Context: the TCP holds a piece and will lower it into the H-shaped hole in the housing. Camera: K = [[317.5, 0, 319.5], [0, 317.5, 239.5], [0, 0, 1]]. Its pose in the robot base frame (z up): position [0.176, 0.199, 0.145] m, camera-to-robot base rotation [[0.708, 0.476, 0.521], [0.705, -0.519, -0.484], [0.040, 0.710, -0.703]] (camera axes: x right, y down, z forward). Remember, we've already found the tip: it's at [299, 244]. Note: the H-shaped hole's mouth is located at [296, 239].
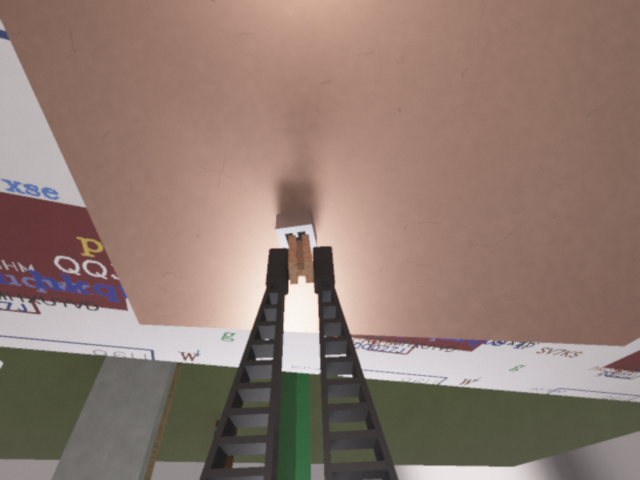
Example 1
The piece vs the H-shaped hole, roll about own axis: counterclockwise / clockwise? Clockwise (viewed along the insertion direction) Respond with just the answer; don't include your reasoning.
Clockwise
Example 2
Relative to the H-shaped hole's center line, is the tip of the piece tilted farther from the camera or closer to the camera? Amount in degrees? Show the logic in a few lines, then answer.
If it were straight, the piece would be seen about 46° from end-on
It's seen about 23° from end-on
Its back end leans 46 - 23 = 23° closer to the camera, so its tip points farther from the camera
Answer: Farther, 23°
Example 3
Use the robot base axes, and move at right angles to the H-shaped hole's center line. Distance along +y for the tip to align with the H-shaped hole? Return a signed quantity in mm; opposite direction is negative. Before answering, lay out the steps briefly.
Move right ≈ -1.5 mm, along [0.75, 0.66, 0.00]
Move farther from the camera ≈ 4.5 mm, along [0.66, -0.75, 0.00]
y: -1.5 × 0.66 + 4.5 × -0.75 = -4.4 mm
Answer: -4.4
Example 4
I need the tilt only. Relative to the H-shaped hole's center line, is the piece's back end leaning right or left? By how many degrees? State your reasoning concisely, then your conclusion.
Tip at [299, 244]
30 mm back along its center line: [301, 269]
If it were straight, that would be at [299, 287]
The difference has a component of 1.6 px right
At about 2.07 px/mm, that's 1.6 / 2.07 = 0.8 mm
Its back end leans asin(0.8 / 30) = 2° that way, so its tip points left
Answer: Right, 2°
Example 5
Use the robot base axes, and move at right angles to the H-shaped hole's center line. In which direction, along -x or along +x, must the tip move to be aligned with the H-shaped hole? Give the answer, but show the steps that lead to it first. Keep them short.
Move right ≈ -1.5 mm, along [0.75, 0.66, 0.00]
Move farther from the camera ≈ 4.5 mm, along [0.66, -0.75, 0.00]
x: -1.5 × 0.75 + 4.5 × 0.66 = 1.8 mm
Answer: +x
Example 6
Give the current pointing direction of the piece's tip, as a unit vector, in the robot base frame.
[0.24, -0.30, -0.92]
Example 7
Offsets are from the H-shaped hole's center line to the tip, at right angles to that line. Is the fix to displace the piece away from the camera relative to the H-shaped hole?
Yes
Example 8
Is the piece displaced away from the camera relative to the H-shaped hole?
No
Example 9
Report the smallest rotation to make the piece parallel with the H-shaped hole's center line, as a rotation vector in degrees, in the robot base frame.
[18, 14, 0]
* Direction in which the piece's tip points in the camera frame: [-0.08, -0.39, 0.92]
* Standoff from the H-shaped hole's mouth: 7.8 mm
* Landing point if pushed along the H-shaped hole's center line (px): [299, 234]
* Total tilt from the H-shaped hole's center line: 23°
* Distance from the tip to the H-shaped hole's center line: 4.8 mm
